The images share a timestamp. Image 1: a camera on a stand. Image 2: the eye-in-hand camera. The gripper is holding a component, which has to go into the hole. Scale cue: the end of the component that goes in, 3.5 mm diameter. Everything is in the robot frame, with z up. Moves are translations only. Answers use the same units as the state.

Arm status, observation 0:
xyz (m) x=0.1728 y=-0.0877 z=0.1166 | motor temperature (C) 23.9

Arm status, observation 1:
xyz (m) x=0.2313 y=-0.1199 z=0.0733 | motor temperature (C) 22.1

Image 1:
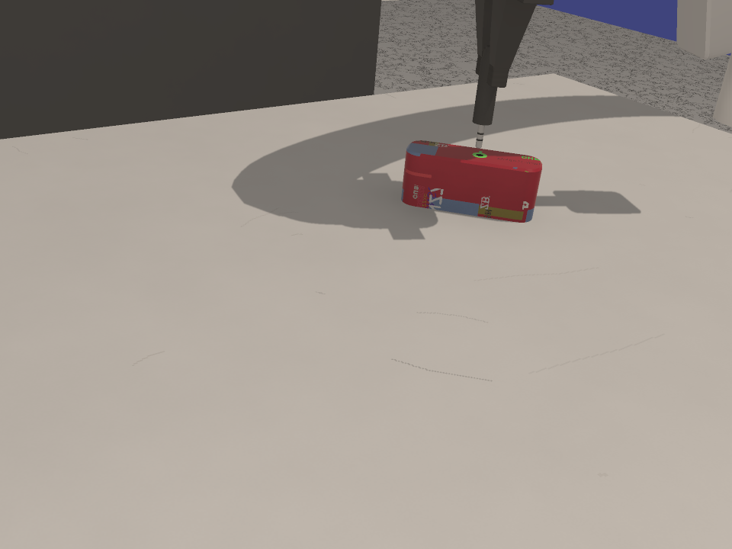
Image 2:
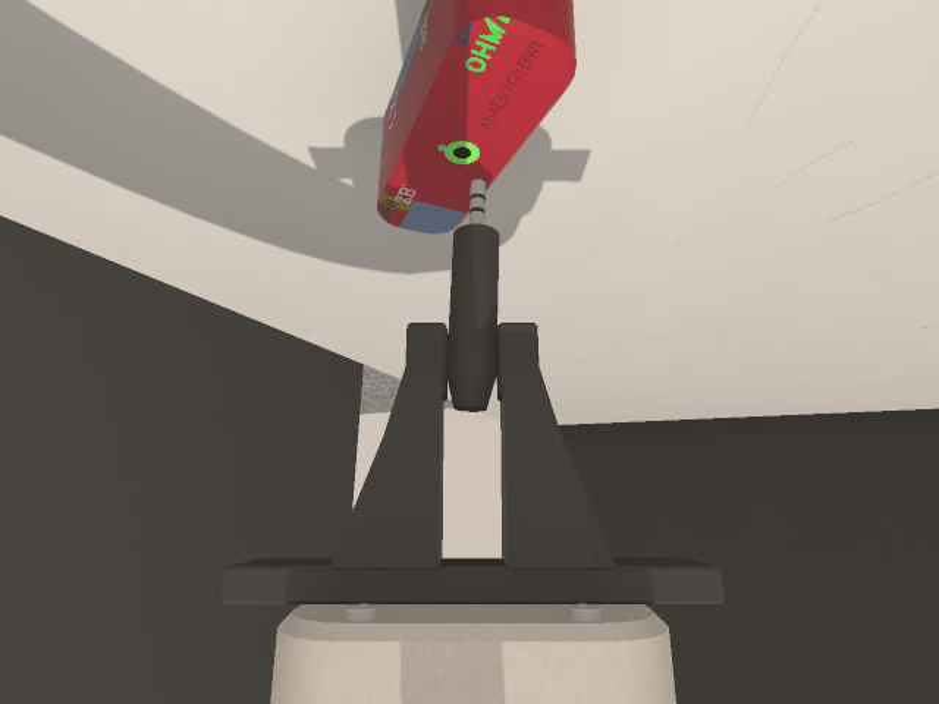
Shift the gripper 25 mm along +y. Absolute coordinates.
x=0.2313 y=-0.0949 z=0.0733

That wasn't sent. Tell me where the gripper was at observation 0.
x=0.1728 y=-0.0877 z=0.1166

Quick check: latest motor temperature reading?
22.1 C
